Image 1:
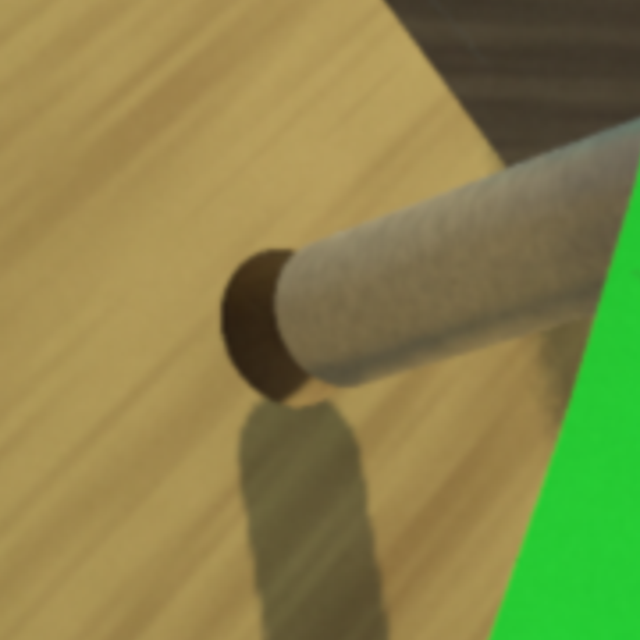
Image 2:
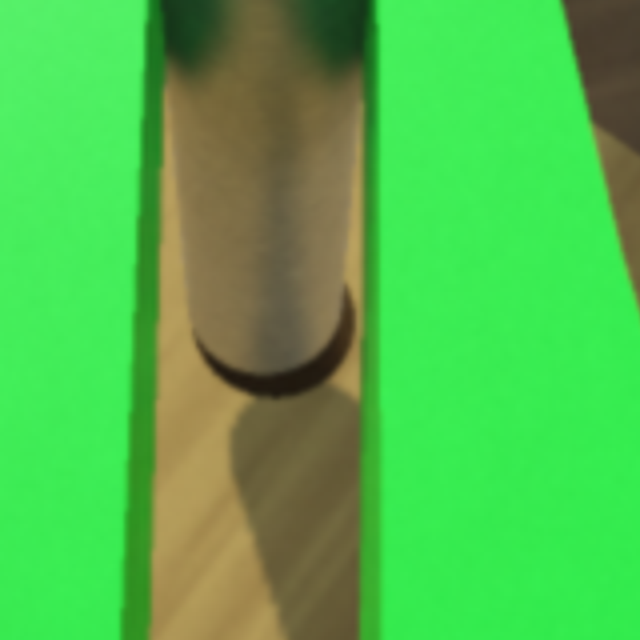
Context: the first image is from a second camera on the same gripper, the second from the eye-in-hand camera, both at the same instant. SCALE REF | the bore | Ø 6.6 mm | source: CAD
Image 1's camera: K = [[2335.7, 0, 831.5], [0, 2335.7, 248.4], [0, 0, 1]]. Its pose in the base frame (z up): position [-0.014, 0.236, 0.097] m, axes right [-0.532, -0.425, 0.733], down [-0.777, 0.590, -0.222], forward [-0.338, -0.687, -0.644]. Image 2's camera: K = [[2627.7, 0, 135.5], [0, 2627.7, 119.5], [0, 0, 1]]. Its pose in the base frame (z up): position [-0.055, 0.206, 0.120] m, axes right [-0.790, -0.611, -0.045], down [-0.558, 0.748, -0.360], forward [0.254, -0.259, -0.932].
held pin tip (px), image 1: (339, 313)
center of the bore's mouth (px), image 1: (289, 327)
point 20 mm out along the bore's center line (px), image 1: (618, 214)
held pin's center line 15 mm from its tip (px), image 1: (591, 227)
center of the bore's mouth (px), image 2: (273, 319)
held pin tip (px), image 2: (264, 298)
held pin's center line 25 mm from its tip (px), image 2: (264, 50)
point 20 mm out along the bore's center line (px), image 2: (275, 144)
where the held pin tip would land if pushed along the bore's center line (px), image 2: (264, 328)
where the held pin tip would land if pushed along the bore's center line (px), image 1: (280, 333)
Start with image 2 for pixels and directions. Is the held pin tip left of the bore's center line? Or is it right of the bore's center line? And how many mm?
left, 0.4 mm
